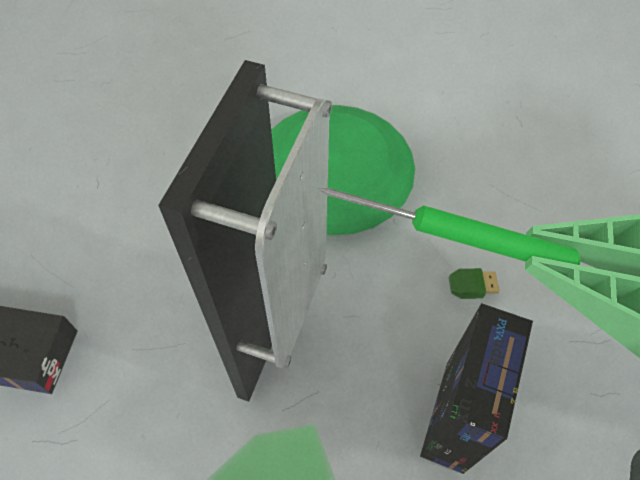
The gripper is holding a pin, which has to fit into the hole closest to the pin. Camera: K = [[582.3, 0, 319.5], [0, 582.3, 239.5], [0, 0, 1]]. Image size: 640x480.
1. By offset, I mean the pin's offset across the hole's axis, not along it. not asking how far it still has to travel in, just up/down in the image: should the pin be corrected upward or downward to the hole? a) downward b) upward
b
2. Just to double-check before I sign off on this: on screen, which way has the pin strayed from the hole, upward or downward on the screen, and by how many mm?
Downward, 2.4 mm
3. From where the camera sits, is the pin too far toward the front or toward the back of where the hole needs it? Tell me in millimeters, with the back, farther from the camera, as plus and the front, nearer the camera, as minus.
+3.6 mm
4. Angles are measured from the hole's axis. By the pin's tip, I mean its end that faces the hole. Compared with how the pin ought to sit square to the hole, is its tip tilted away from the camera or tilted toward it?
Toward it
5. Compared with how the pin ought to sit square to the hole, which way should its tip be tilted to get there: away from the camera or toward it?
Away from the camera
